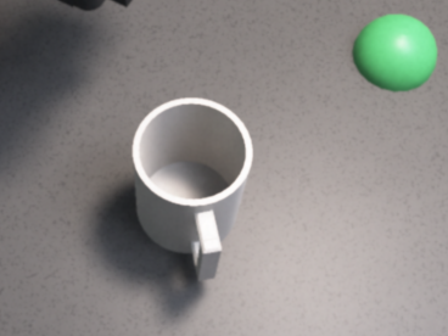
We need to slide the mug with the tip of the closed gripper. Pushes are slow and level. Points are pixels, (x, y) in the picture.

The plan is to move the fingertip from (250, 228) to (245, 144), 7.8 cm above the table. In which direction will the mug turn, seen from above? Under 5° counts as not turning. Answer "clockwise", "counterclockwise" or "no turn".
counterclockwise
